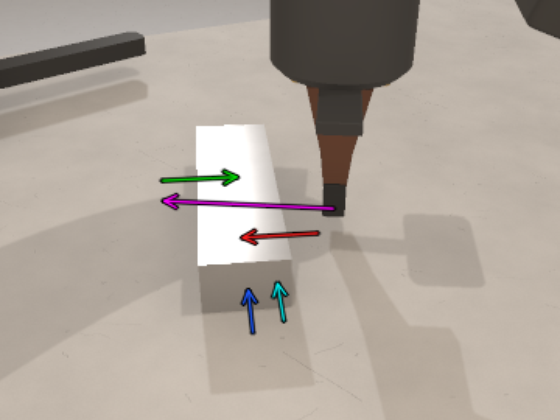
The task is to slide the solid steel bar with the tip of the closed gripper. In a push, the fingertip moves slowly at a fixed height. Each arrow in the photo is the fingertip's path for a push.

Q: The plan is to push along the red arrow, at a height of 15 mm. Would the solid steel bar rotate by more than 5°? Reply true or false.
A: true
